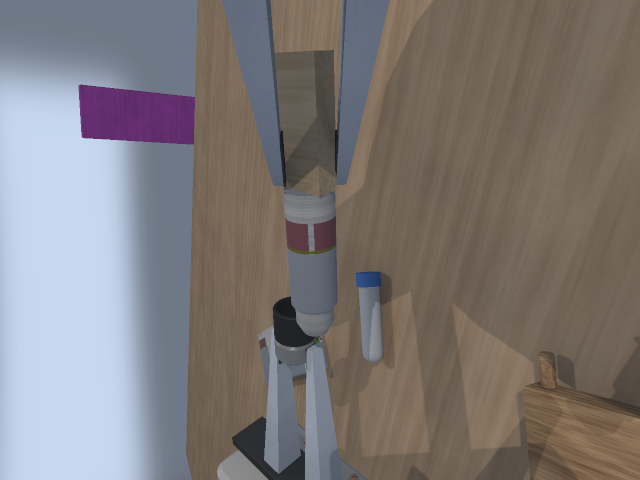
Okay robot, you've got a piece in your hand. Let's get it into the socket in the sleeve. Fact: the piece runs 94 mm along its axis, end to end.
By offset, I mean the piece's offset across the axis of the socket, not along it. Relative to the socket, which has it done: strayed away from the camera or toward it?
toward
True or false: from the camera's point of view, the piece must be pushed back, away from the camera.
True
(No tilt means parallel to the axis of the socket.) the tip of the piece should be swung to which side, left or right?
left
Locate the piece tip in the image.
(315, 328)
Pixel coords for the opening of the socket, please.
(294, 306)
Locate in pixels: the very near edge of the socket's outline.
(294, 316)
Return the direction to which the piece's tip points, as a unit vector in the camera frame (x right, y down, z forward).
[0.04, 0.92, 0.39]
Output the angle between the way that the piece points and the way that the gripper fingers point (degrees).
28°
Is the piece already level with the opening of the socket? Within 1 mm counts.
Yes
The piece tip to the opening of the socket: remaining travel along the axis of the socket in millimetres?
0.3 mm
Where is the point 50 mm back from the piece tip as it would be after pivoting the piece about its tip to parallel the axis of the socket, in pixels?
(314, 200)
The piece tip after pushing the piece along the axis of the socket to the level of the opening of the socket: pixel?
(315, 329)
